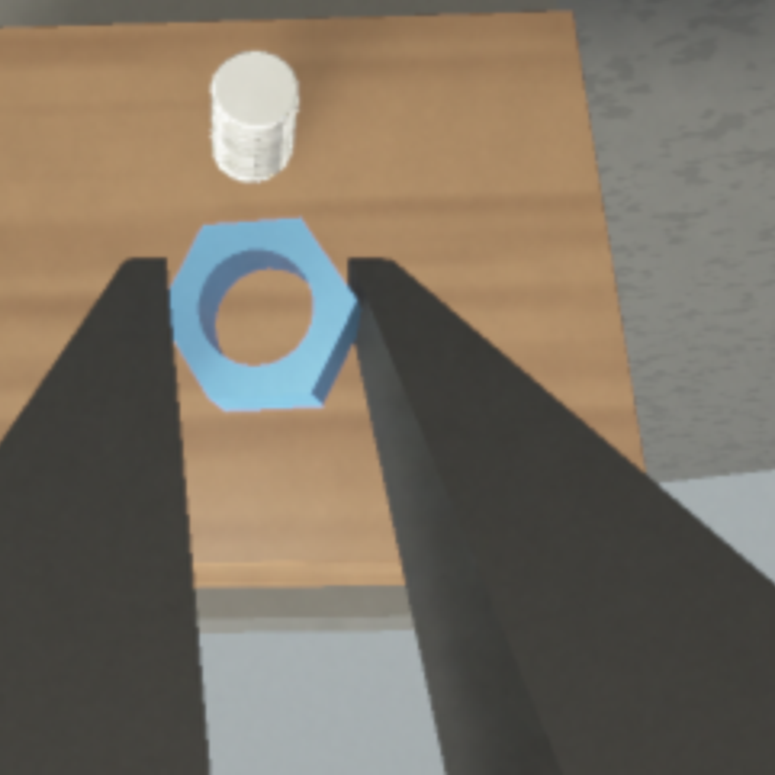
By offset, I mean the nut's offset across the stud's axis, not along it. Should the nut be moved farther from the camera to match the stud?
Yes

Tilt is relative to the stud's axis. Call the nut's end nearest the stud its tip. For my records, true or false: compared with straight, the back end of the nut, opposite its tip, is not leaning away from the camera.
True

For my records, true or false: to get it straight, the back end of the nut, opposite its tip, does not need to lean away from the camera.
False

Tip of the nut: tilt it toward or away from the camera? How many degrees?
Toward, 6°

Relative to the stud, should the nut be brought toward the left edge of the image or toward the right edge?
It should be brought toward the left edge.

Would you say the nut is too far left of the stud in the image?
No

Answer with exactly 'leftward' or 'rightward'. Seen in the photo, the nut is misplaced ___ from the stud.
rightward

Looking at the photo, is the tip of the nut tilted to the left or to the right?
To the right.

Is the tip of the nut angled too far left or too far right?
Too far right
